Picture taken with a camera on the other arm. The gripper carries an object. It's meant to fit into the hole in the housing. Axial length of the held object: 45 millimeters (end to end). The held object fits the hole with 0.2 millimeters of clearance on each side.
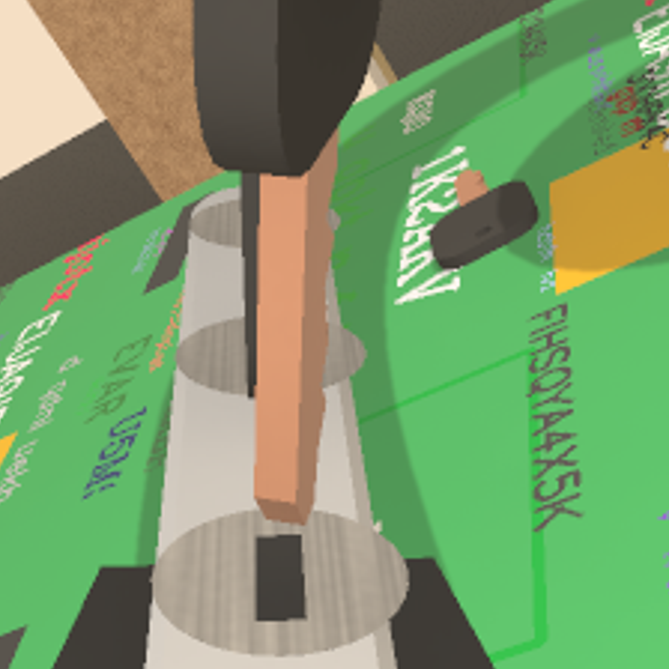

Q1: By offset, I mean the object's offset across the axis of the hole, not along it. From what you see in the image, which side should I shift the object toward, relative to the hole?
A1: The left
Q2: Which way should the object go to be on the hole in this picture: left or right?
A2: left
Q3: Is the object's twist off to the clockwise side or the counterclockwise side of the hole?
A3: clockwise
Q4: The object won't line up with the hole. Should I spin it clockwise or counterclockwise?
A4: Spin it 15° counterclockwise.
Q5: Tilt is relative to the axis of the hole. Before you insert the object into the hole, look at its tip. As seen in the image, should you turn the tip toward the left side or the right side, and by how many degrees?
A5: The right side, 3 degrees
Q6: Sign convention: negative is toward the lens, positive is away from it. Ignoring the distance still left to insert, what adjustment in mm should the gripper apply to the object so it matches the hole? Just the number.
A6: -1.1
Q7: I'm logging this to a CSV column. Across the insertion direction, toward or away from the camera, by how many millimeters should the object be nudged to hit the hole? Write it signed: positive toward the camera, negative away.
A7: 1.1
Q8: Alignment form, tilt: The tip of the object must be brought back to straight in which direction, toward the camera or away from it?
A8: The tip must be brought back 2° toward the camera.
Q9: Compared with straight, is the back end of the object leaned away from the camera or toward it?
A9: Toward the camera
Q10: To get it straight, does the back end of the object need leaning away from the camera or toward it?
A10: Away from the camera
